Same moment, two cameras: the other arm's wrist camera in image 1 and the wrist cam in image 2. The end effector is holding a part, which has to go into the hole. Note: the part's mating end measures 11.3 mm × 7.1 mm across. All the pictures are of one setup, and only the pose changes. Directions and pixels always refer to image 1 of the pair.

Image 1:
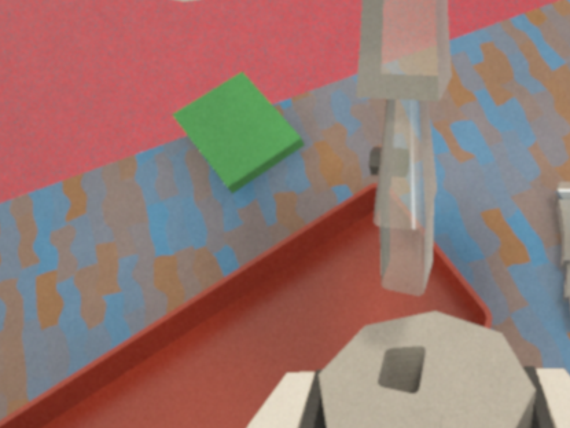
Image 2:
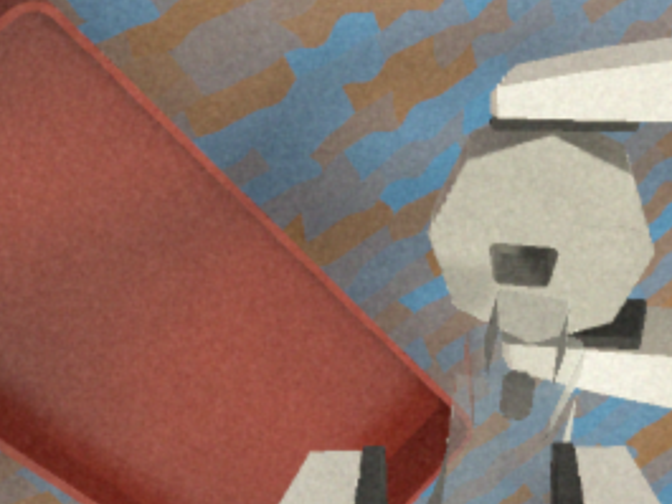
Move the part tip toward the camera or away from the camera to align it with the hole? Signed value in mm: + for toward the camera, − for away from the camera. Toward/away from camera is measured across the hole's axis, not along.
-2
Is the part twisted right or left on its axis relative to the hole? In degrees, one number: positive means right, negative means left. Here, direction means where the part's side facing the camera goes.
-2
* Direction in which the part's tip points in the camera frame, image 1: [-0.01, 0.91, 0.41]
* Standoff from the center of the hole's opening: 22 mm

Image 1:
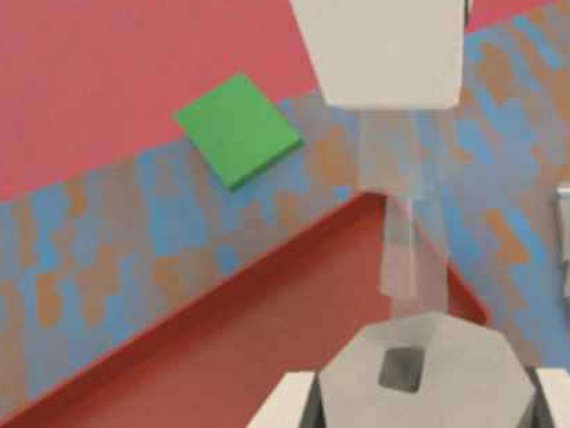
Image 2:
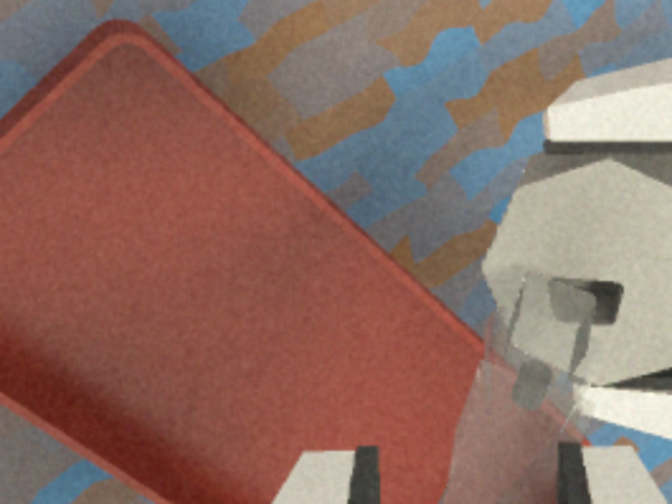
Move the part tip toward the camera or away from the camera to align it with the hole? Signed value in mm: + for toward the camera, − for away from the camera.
3
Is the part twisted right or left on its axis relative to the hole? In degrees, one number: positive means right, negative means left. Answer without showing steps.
-18
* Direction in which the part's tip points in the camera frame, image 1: [0.04, 0.88, 0.48]
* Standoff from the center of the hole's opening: 7 mm

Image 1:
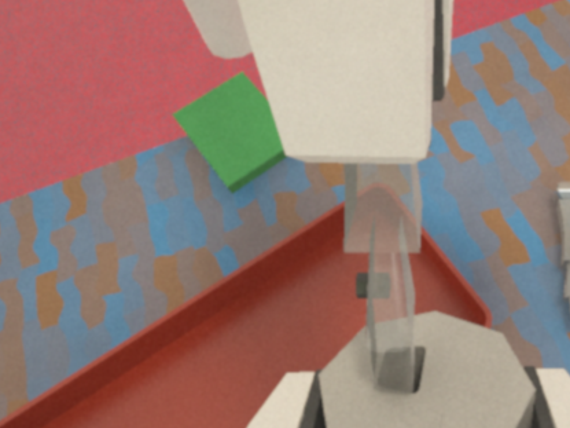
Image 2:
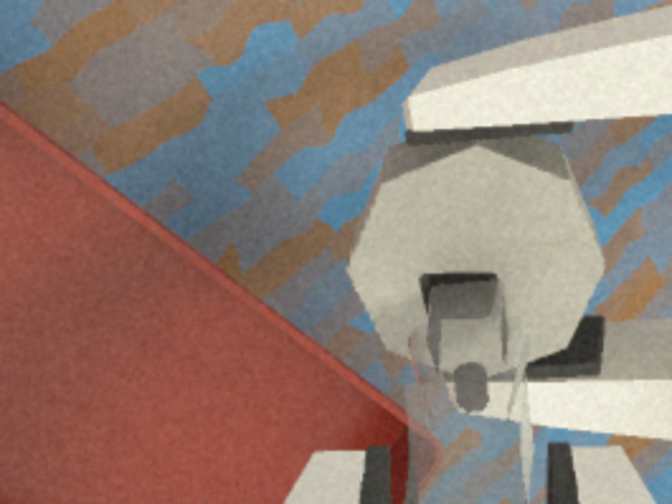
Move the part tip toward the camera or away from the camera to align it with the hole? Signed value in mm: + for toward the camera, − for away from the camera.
-1
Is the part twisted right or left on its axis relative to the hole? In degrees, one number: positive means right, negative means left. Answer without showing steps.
6
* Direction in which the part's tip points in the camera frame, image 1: [0.02, 0.88, 0.48]
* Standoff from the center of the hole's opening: 0 mm

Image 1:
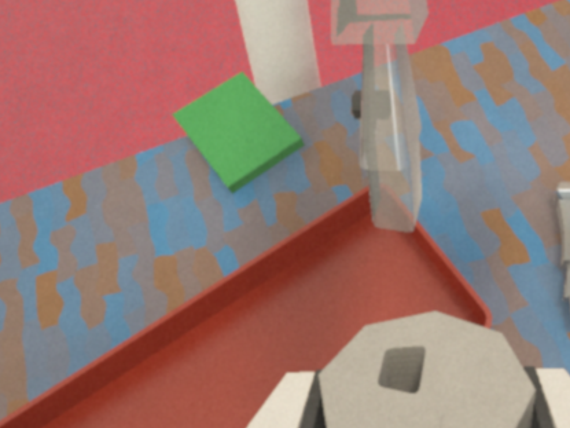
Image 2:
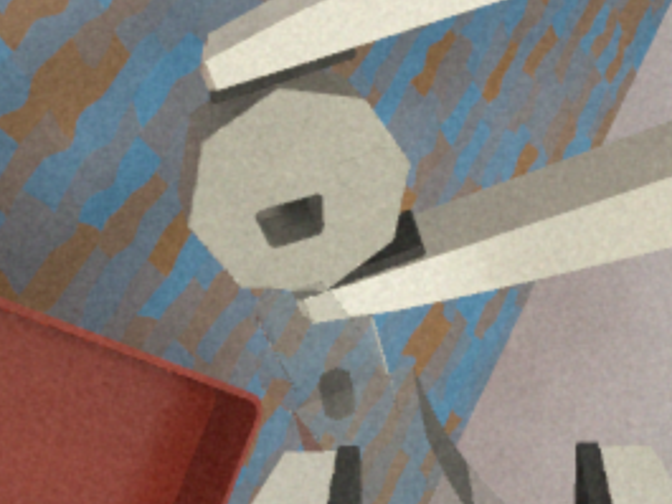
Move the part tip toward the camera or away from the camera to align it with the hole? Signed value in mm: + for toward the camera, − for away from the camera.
6
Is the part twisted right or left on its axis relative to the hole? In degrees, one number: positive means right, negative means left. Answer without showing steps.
0
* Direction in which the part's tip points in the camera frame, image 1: [0.04, 0.84, 0.53]
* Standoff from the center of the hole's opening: 29 mm

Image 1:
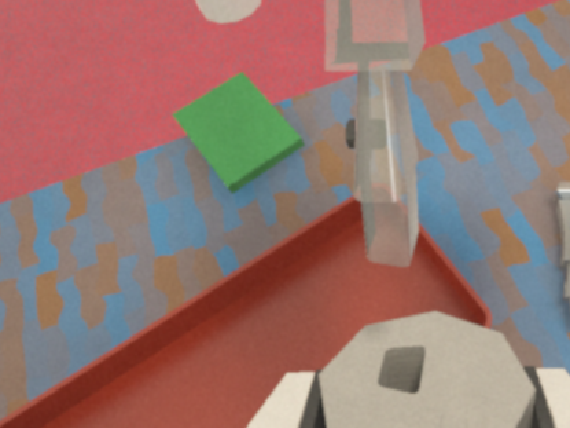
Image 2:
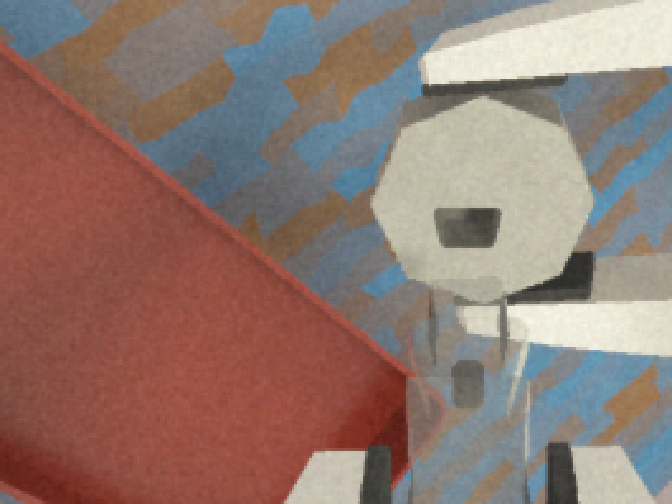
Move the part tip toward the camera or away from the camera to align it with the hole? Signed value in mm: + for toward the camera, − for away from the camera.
0
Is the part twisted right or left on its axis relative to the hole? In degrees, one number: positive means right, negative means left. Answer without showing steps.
0
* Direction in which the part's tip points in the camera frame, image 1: [0.04, 0.88, 0.48]
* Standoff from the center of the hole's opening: 26 mm
